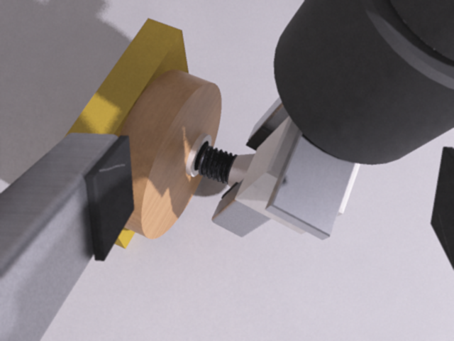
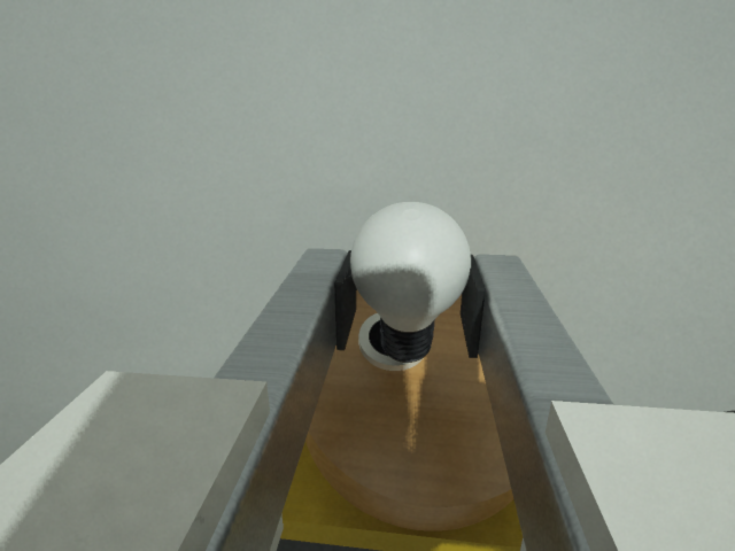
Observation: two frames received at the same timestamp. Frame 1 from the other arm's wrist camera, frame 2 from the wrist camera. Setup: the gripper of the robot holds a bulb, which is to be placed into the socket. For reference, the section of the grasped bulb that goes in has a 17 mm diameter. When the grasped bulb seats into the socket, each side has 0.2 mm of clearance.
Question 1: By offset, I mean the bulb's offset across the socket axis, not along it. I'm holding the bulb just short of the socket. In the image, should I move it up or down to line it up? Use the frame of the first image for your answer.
up
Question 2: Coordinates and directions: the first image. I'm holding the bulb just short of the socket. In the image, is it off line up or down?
down
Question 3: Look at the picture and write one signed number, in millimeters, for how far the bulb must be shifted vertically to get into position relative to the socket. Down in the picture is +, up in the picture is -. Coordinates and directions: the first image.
-1.6 mm
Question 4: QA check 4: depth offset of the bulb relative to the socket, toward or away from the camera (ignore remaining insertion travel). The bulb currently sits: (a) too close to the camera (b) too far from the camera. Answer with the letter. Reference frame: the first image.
a
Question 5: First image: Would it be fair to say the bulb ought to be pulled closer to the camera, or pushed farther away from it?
pushed
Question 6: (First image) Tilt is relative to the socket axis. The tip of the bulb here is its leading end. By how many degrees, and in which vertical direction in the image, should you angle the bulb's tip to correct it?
4° up
